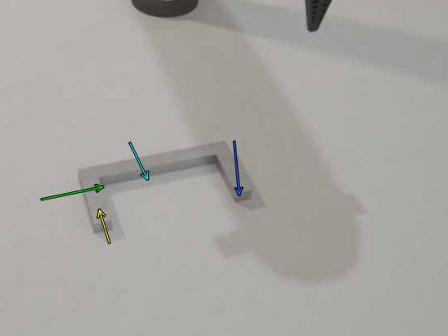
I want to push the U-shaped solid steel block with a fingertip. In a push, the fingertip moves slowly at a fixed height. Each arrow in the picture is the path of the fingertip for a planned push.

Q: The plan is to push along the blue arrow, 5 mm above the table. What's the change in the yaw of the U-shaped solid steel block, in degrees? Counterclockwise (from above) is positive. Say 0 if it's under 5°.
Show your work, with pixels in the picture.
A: The push goes from [234, 141] to [239, 194].
In the picture, it goes mostly down.
The center of mass is at [160, 175].
The push's line passes right of the center of mass.
Pushing down, right of the center of mass, turns it clockwise.
Answer: -12
